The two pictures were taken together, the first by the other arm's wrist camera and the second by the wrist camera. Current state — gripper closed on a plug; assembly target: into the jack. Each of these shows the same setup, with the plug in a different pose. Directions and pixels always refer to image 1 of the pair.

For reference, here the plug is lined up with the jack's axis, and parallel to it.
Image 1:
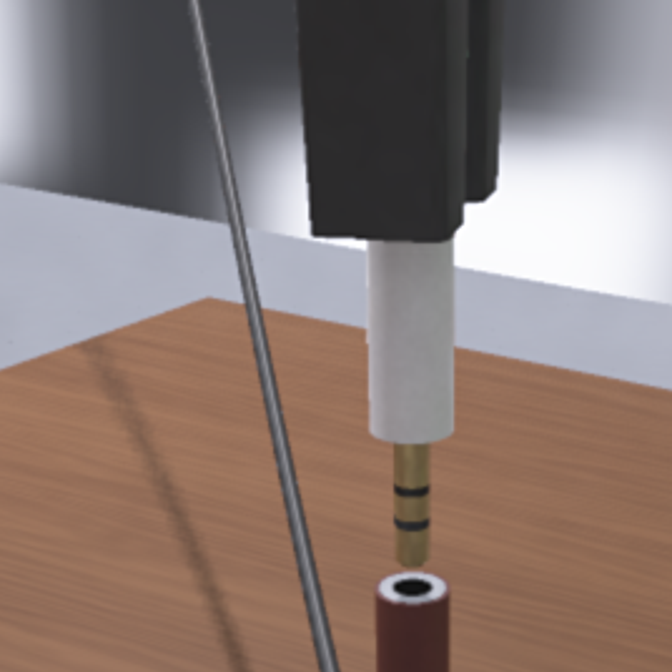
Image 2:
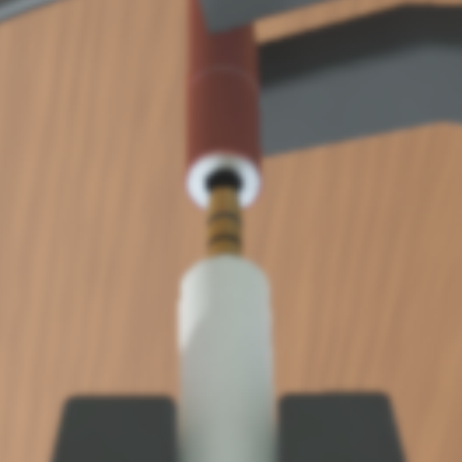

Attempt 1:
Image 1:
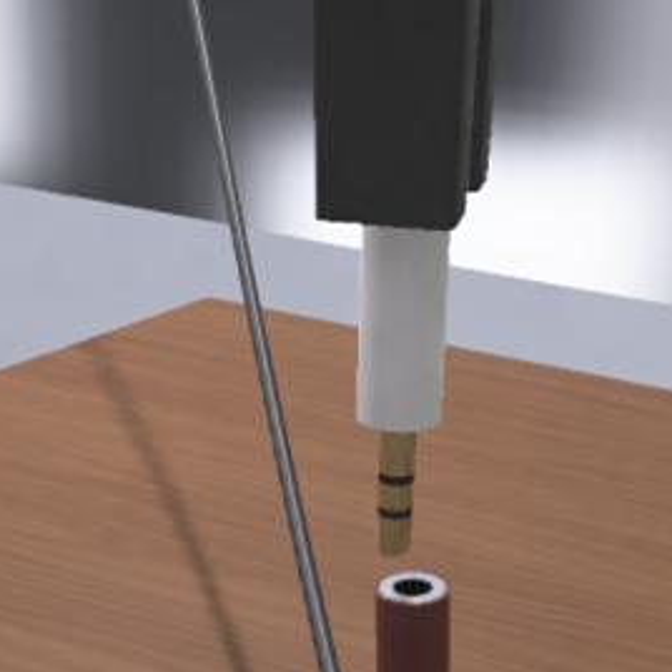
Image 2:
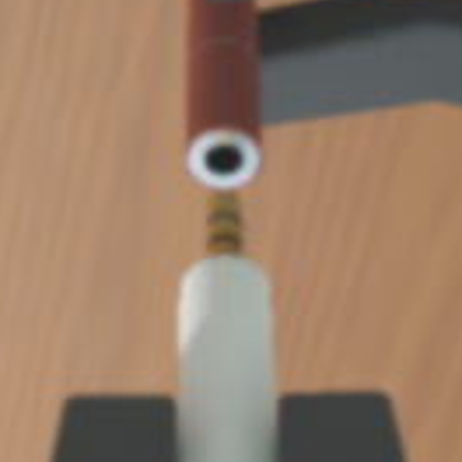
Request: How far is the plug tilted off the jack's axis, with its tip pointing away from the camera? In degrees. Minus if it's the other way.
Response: 0
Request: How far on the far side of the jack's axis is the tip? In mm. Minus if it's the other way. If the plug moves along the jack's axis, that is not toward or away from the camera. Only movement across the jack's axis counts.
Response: 0.4
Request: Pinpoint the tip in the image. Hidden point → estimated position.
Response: (393, 551)
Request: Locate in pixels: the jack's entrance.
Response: (412, 587)

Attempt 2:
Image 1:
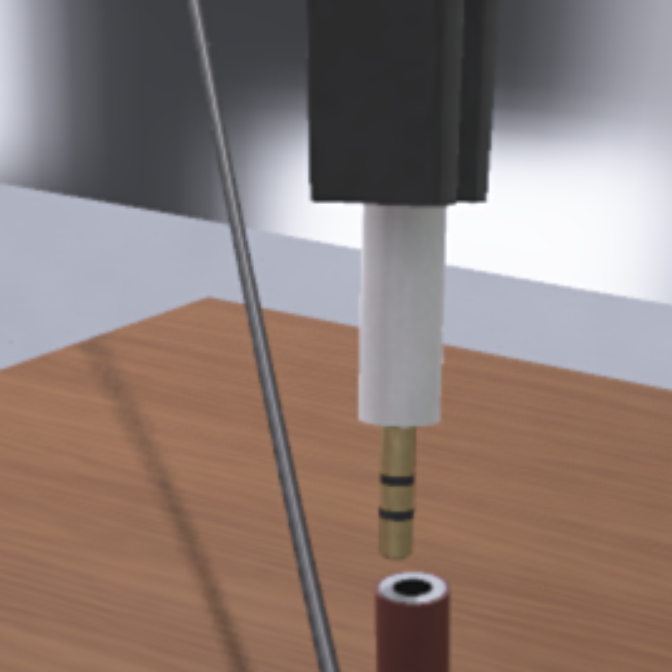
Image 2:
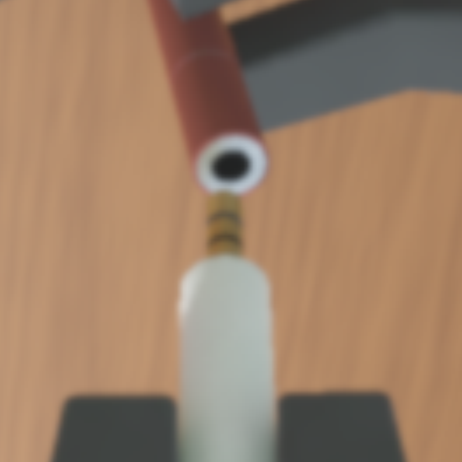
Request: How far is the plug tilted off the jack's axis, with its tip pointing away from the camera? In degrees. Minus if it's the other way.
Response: -9
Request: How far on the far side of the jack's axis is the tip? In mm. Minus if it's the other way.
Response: 1.6
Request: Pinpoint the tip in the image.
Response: (395, 556)
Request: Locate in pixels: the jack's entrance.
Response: (412, 587)

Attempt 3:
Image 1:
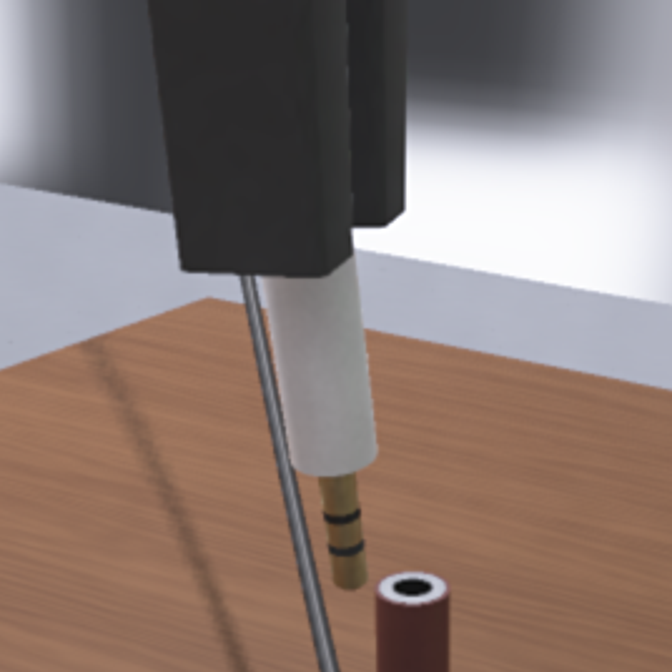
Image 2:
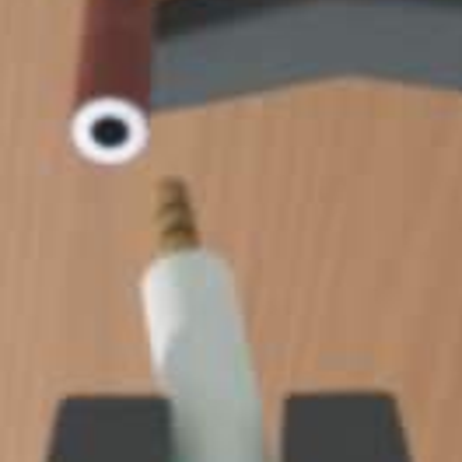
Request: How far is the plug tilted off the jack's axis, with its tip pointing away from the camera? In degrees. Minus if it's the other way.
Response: 7
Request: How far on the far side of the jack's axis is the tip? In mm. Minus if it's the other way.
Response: -4.2
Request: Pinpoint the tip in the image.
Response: (351, 583)
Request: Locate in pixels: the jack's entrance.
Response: (412, 587)

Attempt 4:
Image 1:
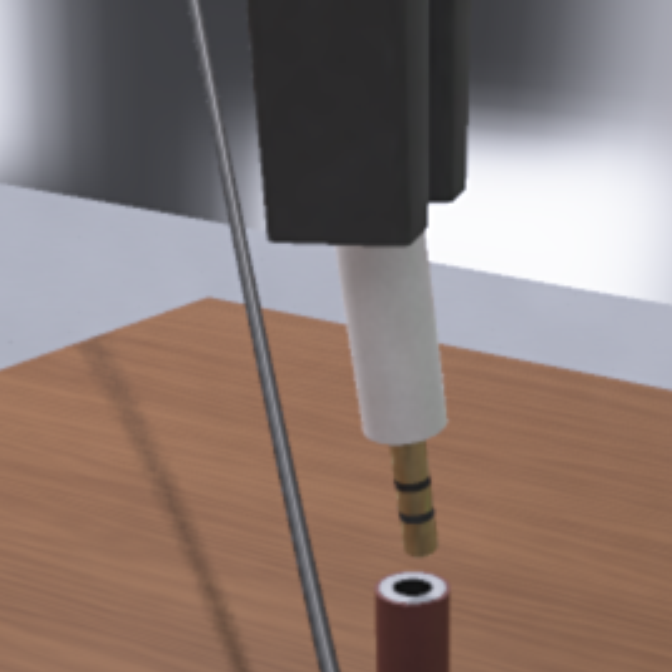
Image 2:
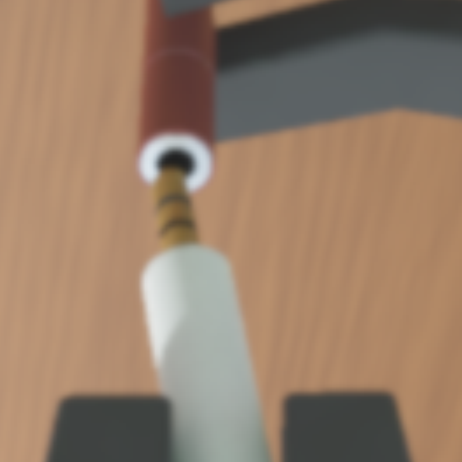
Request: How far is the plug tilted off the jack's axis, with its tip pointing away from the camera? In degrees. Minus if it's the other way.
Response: 7
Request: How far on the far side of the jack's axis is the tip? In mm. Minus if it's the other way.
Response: 0.4
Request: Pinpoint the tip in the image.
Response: (421, 551)
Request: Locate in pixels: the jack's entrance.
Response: (412, 587)

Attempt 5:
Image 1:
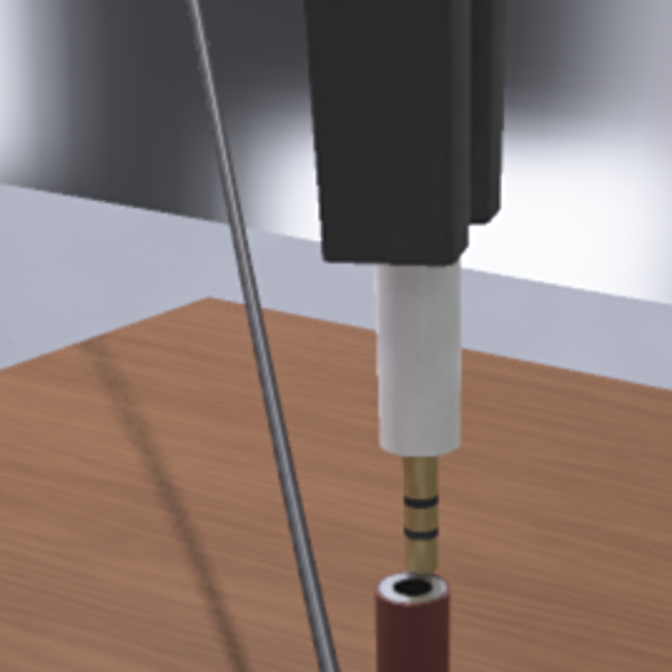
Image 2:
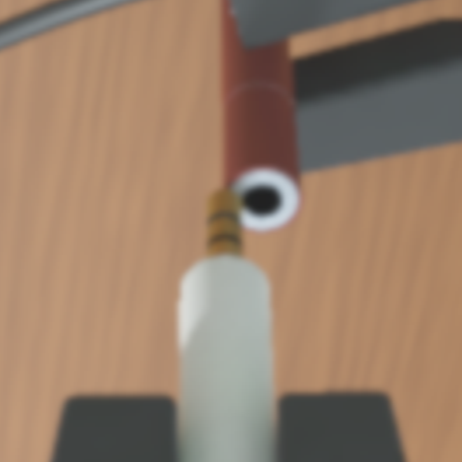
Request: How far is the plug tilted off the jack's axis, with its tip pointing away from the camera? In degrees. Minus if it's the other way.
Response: 0
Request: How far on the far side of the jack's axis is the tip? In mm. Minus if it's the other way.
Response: 3.6
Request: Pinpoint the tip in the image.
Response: (422, 570)
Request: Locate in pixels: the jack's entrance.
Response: (412, 587)
